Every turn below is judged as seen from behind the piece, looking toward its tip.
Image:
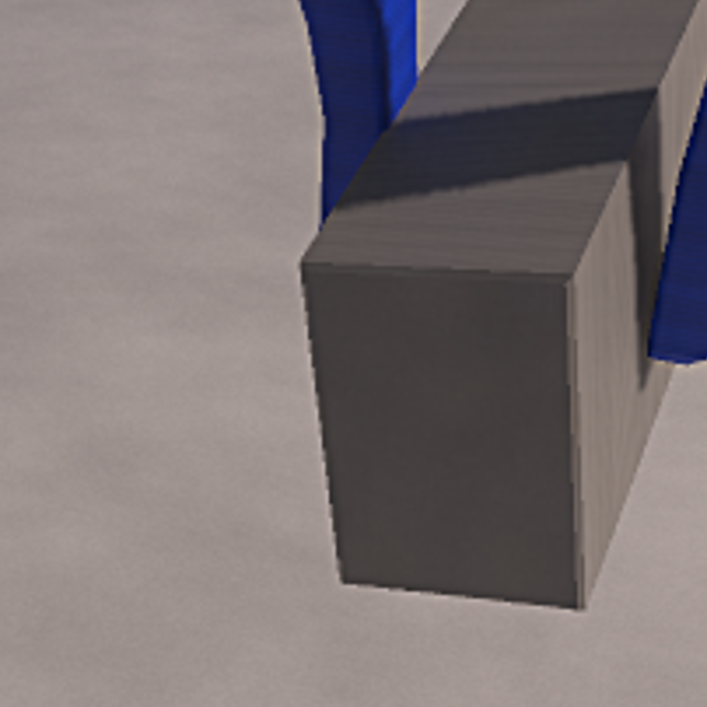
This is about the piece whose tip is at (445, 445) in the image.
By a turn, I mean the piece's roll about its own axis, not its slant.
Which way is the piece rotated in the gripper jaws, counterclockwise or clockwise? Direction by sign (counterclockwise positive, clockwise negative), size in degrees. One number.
-9
